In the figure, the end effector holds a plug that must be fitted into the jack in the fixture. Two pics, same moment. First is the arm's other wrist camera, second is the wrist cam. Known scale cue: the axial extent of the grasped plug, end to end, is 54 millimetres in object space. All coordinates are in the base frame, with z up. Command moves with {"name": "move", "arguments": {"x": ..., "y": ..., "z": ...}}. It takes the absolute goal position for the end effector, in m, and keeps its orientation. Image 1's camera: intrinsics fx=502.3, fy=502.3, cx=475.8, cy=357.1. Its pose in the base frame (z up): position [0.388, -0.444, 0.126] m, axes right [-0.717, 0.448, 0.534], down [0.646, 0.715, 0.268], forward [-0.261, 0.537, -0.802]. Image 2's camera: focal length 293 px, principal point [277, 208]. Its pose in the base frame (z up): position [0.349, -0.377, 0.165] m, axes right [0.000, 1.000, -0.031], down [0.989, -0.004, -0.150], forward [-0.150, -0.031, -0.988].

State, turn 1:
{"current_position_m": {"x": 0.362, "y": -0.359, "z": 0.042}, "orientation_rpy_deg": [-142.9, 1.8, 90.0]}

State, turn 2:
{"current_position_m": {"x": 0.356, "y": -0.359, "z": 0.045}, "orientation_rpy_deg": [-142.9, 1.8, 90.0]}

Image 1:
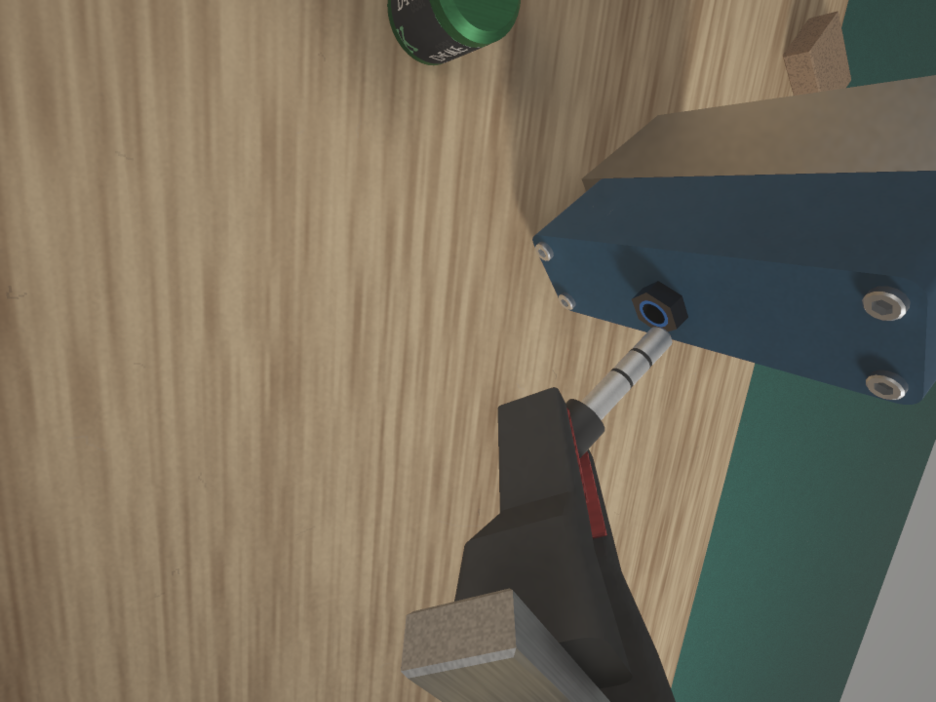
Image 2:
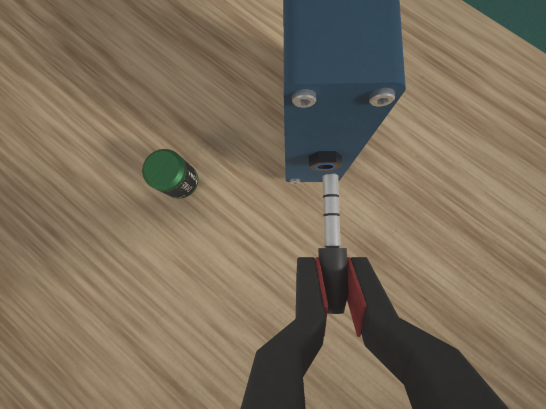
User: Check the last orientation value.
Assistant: [-142.9, 1.8, 90.0]

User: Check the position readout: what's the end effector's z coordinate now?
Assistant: 0.045 m
